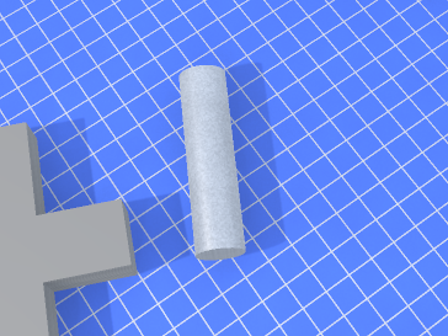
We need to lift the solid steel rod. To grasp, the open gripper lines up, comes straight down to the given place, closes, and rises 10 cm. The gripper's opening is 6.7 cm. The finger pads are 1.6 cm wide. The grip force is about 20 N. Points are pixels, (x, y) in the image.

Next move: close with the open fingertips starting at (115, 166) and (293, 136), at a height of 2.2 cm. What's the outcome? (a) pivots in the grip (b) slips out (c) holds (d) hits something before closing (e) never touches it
e
